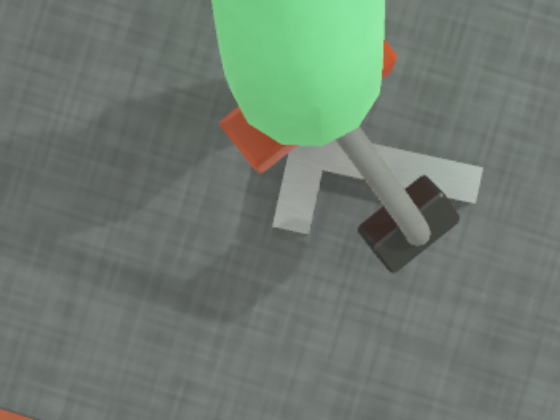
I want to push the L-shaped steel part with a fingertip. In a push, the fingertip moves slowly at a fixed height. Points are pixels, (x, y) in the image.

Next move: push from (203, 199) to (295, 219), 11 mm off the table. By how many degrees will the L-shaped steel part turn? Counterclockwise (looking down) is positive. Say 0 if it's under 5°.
9
